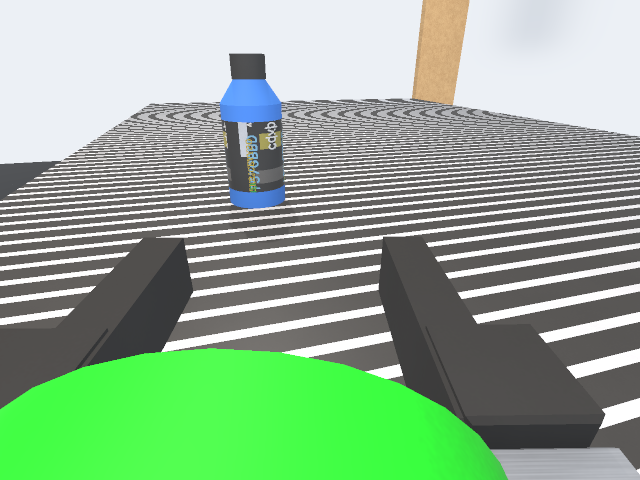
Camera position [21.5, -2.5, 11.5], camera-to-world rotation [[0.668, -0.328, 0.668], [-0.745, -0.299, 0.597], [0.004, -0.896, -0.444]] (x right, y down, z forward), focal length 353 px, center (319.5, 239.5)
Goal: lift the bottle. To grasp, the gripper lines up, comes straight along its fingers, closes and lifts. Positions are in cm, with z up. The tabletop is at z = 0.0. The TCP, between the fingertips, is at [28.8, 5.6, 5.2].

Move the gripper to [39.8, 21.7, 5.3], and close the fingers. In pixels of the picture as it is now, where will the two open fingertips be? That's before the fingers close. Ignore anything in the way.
[209, 147] and [290, 147]

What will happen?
It slips out as the fingers close.
